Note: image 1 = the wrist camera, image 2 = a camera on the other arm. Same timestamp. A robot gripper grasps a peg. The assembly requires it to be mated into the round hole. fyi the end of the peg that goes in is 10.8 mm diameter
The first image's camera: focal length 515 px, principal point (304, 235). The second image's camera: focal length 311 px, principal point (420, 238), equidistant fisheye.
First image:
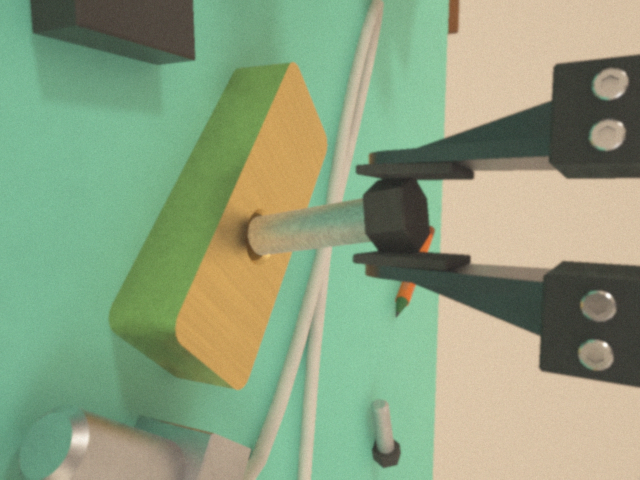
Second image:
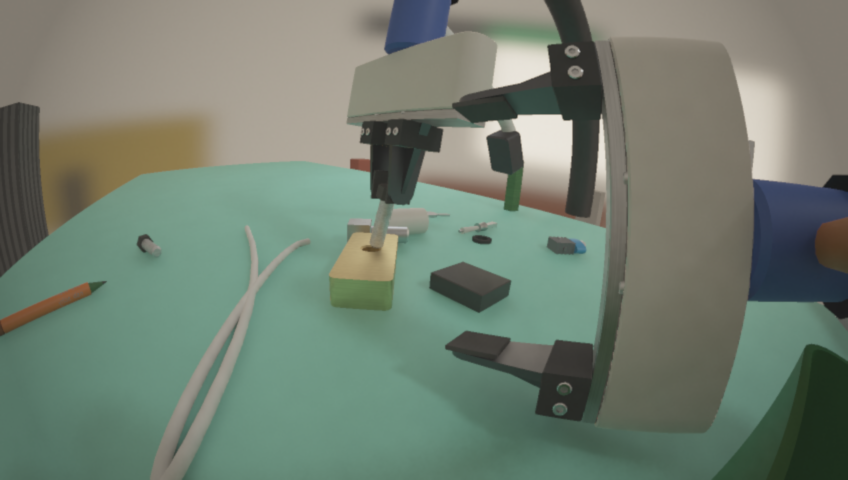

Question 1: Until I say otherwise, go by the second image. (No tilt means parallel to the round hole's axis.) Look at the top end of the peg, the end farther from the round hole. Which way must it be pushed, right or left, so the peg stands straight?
Left
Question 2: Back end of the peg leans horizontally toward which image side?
Right
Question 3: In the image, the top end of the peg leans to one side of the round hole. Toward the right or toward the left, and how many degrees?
Toward the right, 12°
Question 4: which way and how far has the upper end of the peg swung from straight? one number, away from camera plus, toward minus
-4°
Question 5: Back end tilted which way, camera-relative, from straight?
Toward the camera.
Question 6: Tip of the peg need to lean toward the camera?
Yes
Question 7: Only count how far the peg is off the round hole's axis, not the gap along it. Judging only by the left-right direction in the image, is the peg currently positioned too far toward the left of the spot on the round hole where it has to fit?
No
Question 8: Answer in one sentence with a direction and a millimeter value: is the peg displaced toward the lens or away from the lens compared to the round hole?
It is displaced 2 mm away from the lens.
